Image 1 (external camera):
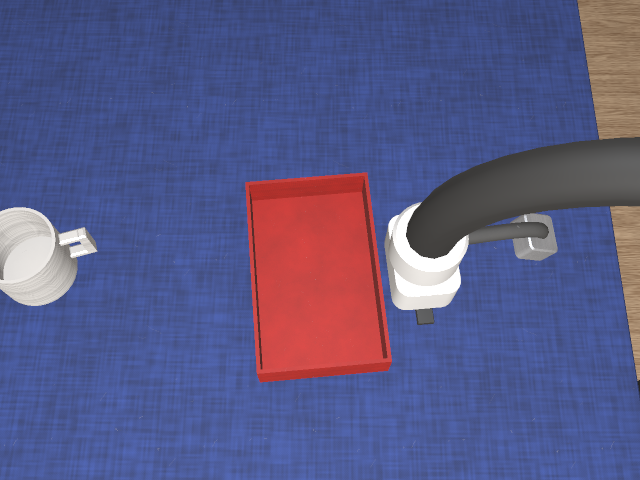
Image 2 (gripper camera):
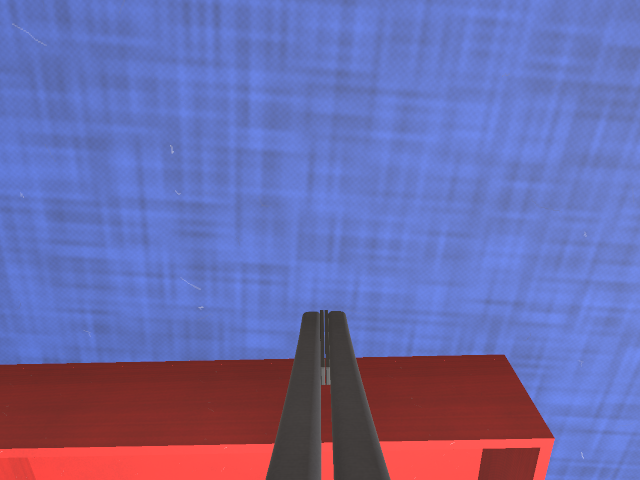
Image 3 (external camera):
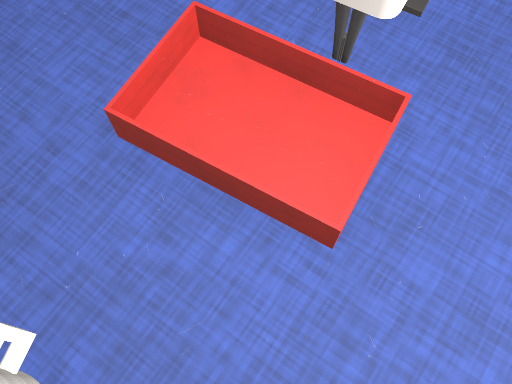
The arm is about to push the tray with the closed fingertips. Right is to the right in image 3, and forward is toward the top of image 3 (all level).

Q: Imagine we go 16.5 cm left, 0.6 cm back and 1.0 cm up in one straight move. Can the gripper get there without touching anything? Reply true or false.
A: false
